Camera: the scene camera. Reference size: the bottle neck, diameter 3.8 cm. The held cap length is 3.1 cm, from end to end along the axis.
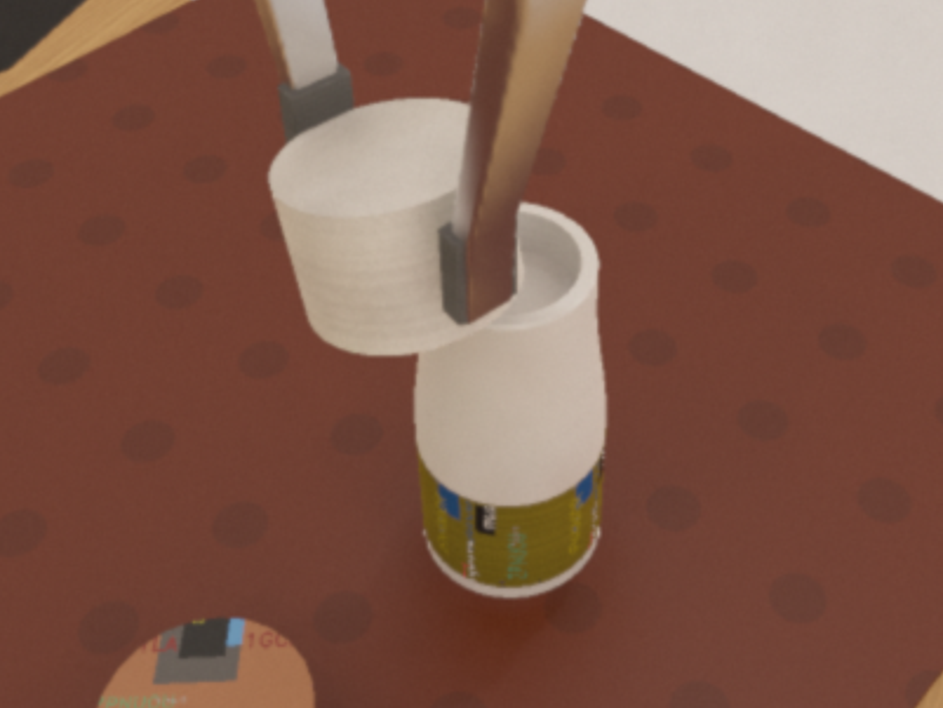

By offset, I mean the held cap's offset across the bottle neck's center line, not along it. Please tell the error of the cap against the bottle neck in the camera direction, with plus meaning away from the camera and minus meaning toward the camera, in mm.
-12.9 mm
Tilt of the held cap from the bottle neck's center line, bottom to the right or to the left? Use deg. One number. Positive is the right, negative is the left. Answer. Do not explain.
+7.9
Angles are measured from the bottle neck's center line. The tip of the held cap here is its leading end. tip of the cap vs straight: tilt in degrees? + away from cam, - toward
-11.4°
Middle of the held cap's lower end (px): (415, 287)
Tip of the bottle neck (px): (508, 260)
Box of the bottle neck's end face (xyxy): [420, 202, 594, 324]
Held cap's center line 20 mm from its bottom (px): (395, 203)
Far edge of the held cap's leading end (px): (418, 229)
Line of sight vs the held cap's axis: 56.5 degrees
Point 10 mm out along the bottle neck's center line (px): (507, 226)
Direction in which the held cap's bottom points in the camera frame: [0.13, 0.85, 0.51]
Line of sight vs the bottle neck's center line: 45.3 degrees
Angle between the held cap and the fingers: 13.8 degrees
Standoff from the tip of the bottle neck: 6.5 mm
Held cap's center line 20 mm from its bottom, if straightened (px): (410, 214)
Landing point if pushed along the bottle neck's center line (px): (417, 310)
